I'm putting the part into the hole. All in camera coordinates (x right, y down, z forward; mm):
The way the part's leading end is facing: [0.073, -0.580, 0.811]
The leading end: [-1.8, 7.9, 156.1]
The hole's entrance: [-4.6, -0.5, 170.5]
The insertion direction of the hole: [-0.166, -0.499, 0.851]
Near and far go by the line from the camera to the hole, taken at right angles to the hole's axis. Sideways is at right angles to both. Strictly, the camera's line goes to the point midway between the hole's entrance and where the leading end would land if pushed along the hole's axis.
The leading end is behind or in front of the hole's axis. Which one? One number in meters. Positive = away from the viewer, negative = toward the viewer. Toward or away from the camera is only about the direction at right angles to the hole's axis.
-0.0001

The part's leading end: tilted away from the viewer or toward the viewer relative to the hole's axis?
toward

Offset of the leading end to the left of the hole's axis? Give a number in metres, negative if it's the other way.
-0.0001

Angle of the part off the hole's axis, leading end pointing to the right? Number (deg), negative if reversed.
15
